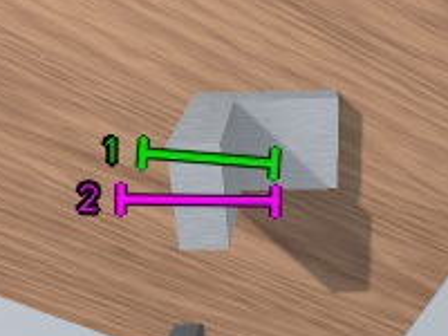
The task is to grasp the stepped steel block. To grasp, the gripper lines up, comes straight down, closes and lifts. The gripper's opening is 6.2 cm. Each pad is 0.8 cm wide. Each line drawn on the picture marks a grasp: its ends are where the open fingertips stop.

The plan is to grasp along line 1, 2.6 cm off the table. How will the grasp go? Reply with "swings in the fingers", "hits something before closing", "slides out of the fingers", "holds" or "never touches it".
holds
